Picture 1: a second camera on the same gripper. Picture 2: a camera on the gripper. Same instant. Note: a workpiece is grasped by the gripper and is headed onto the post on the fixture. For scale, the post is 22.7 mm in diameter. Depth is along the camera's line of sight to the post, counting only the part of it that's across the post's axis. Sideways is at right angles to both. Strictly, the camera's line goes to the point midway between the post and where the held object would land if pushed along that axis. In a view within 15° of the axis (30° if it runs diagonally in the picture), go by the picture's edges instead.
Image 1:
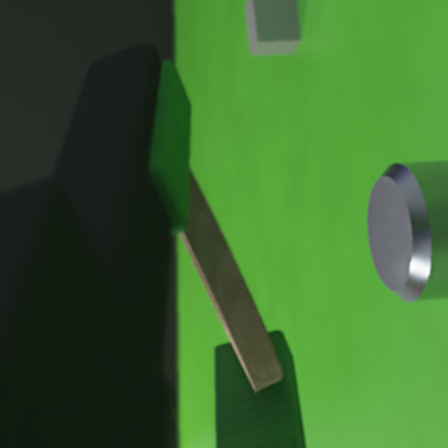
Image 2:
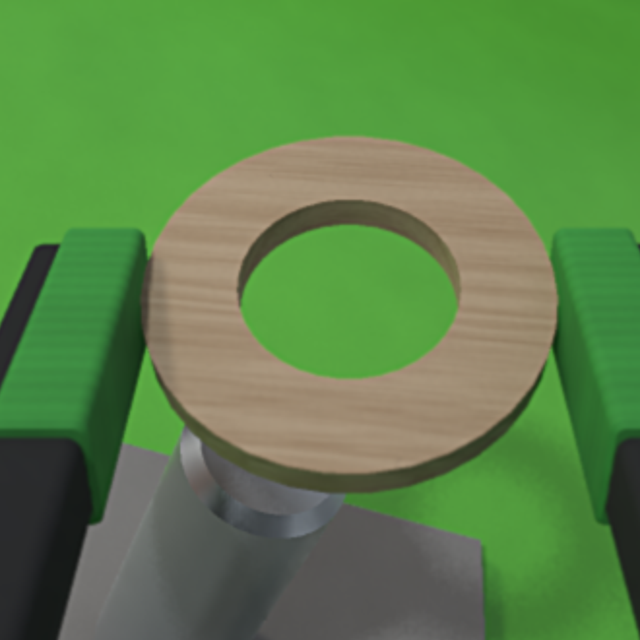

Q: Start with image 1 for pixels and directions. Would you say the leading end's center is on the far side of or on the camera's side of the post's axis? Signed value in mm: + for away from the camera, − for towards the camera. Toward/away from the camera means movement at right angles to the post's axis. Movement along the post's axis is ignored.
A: 0.0
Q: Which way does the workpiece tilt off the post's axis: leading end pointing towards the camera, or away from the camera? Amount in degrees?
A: Towards, 6°
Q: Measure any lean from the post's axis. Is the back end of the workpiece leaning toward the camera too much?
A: No
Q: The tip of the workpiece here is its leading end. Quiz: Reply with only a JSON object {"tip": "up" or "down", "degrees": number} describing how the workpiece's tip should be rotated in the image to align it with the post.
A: {"tip": "down", "degrees": 21}
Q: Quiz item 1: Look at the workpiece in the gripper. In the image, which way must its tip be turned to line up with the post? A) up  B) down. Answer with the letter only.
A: B
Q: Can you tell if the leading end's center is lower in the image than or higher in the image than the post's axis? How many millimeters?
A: 0.0 mm
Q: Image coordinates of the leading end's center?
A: (219, 246)
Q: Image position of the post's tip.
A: (388, 233)
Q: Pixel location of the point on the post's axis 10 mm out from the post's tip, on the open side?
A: (329, 237)
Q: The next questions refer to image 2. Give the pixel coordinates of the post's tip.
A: (271, 448)
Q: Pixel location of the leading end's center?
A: (349, 308)
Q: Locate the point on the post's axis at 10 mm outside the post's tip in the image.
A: (296, 402)
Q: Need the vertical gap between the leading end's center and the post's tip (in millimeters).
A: 28.0 mm
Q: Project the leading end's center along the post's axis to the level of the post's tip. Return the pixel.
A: (271, 448)
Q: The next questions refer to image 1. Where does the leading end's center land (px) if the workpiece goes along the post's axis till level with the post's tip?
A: (388, 232)
